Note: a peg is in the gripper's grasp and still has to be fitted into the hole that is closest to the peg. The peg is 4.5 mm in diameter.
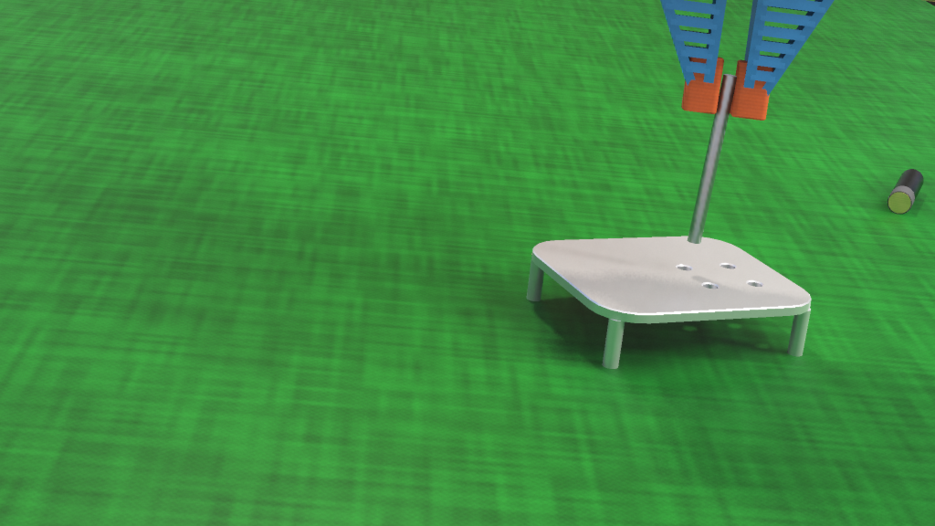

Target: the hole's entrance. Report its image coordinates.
(684, 267)
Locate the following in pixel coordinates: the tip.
(694, 241)
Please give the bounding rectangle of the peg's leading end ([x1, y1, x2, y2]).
[687, 239, 700, 244]
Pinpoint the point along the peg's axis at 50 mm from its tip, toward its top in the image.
(726, 92)
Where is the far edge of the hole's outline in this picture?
(685, 265)
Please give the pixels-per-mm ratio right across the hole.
3.0
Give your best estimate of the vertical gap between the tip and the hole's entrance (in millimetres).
11.0 mm
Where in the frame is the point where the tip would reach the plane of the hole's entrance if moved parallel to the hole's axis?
(688, 273)
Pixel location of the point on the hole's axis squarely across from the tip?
(689, 236)
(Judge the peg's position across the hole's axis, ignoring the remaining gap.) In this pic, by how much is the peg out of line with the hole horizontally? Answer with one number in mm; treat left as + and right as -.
-1.7 mm
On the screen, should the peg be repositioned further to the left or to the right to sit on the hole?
It should be repositioned further to the left.
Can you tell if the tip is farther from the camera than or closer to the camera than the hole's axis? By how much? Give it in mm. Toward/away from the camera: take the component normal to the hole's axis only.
Closer, 5.4 mm
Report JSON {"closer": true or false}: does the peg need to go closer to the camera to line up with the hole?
{"closer": false}
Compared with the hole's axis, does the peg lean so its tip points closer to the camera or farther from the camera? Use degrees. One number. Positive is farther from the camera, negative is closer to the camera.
-4
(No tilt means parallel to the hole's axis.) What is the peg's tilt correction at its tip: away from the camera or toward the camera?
The tip needs 4° away from the camera.
